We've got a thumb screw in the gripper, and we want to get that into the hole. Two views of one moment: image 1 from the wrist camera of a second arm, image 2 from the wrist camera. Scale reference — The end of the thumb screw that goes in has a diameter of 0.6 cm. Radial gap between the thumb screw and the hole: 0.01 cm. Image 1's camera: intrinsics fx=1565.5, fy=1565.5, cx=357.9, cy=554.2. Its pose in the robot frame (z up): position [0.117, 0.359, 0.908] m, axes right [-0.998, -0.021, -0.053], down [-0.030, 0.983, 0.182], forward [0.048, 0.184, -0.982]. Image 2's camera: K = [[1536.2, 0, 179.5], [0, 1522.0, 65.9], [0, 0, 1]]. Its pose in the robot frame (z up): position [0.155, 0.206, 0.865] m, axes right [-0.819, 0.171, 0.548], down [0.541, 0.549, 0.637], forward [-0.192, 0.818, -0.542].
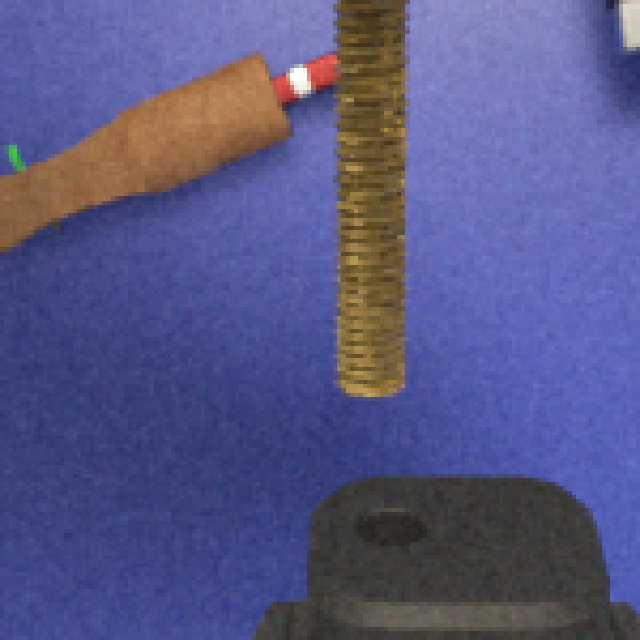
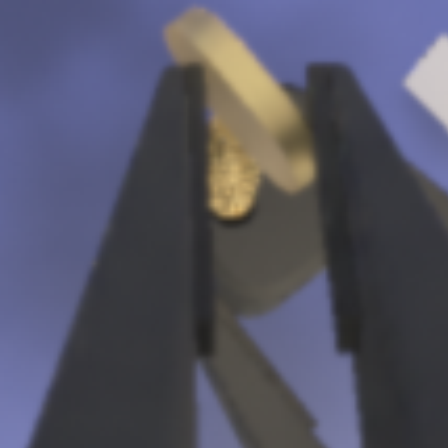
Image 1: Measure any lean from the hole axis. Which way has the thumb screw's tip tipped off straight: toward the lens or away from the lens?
Toward the lens, by 3°.
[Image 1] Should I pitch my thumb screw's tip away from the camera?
Yes.
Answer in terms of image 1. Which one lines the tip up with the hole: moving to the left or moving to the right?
Right
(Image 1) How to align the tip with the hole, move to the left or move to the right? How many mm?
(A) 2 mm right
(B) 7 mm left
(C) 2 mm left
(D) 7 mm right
A
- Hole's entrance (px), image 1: x=392, y=526
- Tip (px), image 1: x=370, y=384
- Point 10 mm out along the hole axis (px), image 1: x=394, y=426
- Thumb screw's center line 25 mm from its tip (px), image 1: x=371, y=80
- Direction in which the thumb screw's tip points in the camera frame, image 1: [0.00, 0.88, 0.48]
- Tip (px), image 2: x=229, y=193
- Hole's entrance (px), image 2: x=232, y=202
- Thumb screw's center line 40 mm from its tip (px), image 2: x=244, y=96
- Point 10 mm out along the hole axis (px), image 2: x=238, y=187
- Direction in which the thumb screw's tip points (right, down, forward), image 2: [0.00, 0.32, 0.95]
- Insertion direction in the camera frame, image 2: [-0.04, 0.27, 0.96]
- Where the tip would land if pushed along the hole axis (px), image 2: x=221, y=213
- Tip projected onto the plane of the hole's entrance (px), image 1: x=370, y=528
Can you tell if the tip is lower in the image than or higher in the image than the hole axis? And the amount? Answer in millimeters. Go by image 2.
Lower, 1 mm
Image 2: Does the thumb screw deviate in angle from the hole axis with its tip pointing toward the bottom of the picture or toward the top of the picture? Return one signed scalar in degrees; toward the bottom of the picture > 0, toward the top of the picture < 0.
+3
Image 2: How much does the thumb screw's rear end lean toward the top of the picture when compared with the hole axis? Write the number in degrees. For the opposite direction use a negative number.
+3
